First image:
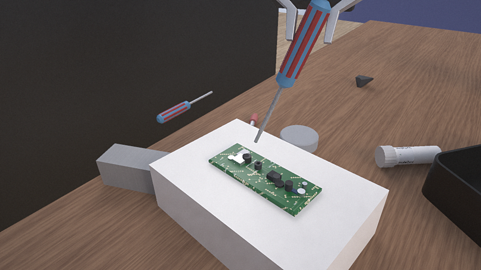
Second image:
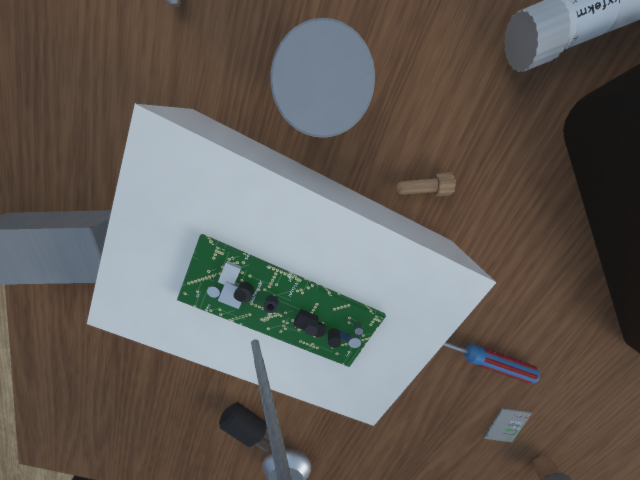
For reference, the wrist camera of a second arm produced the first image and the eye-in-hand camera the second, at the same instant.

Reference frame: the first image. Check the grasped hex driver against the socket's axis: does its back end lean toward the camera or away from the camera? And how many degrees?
toward, 4 degrees
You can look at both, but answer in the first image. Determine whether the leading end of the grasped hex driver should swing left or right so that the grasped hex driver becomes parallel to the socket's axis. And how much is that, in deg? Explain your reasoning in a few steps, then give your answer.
Leading end at (255, 141)
50 mm back along its center line: (280, 90)
If it were straight, that would be at (256, 84)
The difference has a component of 23.9 px right
At about 1.41 px/mm, that's 23.9 / 1.41 = 17.0 mm
Its back end leans asin(17.0 / 50) = 20° that way, so its leading end points left
Answer: right, 20 degrees
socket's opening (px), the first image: (258, 163)
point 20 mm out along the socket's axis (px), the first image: (258, 143)
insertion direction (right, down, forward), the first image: [0.01, 0.84, 0.54]
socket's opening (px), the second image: (270, 307)
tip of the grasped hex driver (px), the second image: (254, 342)
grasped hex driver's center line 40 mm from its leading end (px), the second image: (276, 440)
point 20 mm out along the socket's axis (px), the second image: (261, 337)
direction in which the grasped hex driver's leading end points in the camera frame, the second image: [-0.34, -0.36, 0.87]
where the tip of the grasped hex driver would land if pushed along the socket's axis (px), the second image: (265, 308)
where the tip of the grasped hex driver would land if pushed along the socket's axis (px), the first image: (255, 163)
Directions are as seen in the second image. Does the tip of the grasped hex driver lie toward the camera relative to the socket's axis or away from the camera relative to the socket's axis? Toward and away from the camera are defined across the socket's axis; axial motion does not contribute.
away
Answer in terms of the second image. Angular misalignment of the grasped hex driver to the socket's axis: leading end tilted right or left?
left
